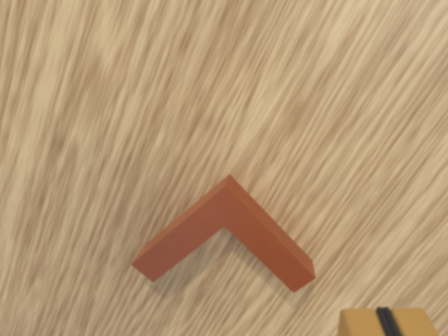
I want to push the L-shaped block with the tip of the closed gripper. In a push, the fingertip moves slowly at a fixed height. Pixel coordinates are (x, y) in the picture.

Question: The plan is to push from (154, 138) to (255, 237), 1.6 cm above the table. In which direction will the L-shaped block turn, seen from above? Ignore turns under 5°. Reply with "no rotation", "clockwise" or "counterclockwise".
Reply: clockwise
